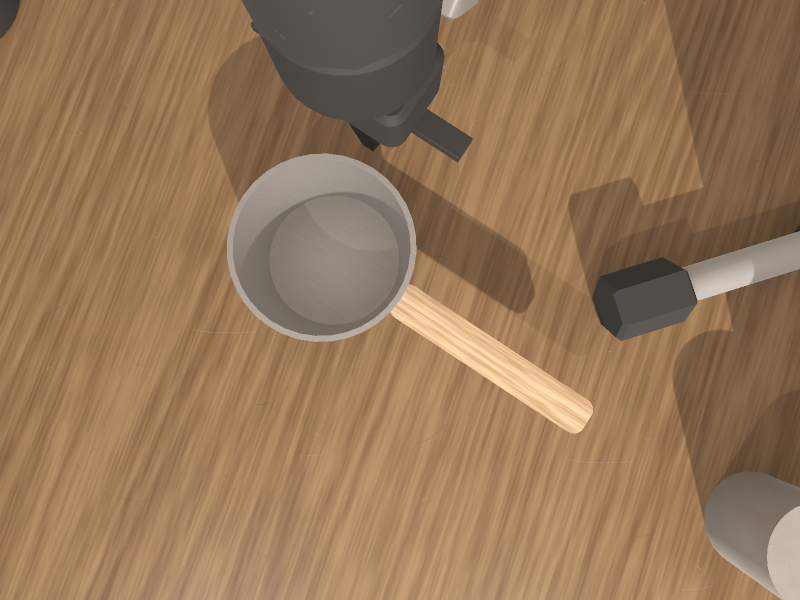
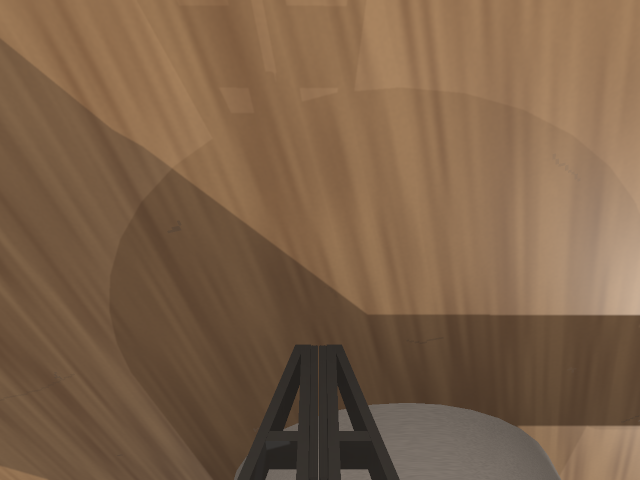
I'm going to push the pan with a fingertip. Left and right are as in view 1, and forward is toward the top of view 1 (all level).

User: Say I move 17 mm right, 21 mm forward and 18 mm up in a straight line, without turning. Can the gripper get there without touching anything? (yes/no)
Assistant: yes
